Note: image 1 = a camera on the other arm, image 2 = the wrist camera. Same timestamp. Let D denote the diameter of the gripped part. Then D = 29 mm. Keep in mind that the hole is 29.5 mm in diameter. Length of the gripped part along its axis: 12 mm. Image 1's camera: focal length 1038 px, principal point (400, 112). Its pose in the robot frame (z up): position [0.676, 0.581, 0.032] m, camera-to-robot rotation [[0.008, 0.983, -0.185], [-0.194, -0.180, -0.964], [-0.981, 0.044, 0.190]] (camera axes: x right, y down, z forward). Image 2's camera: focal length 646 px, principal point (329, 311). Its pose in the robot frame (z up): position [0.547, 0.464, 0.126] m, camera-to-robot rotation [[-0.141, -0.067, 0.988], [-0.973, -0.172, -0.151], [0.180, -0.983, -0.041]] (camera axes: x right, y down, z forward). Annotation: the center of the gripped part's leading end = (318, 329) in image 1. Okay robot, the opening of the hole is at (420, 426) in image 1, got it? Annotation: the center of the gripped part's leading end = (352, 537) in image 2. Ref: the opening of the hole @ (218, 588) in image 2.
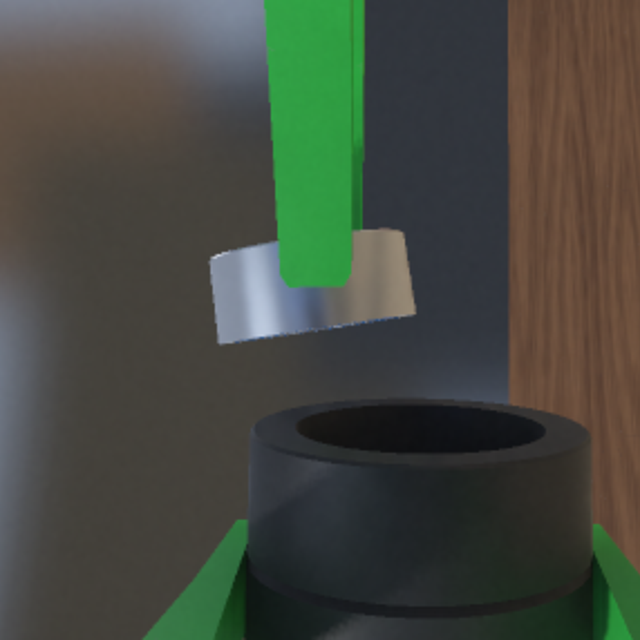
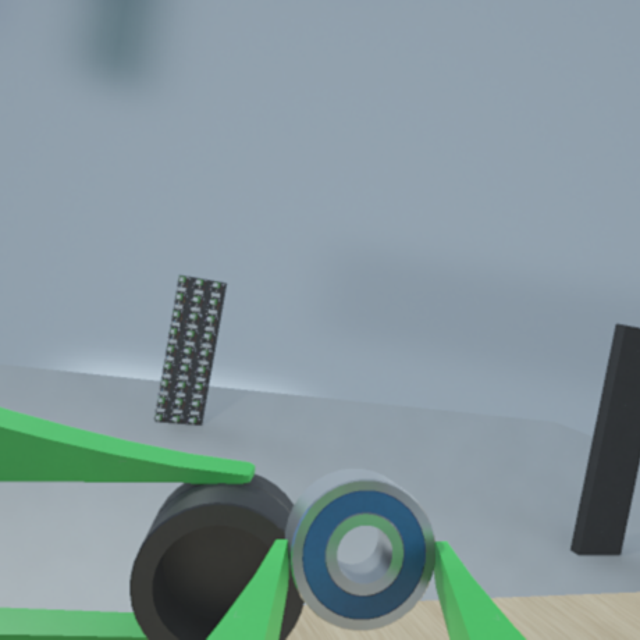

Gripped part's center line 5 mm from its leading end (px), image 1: (313, 295)
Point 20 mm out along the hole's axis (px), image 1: (421, 255)
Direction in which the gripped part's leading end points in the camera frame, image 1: [0.15, 0.97, -0.20]
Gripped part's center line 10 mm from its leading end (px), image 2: (362, 551)
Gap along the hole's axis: 8.1 mm
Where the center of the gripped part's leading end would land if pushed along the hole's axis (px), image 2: (349, 521)
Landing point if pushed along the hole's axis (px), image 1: (317, 385)

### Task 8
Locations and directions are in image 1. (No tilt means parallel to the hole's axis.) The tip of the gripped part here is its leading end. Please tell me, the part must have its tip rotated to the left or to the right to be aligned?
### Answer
To the left.

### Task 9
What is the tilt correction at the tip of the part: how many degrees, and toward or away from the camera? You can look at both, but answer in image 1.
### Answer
6° away from the camera

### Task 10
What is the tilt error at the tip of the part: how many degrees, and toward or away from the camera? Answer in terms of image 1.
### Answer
6° toward the camera

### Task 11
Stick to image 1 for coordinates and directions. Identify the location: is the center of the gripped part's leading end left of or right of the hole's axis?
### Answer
Left

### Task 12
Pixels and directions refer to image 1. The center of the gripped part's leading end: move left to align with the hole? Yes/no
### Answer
No

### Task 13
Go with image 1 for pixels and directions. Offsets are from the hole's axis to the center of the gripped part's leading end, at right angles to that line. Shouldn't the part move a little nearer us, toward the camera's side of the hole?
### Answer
Yes
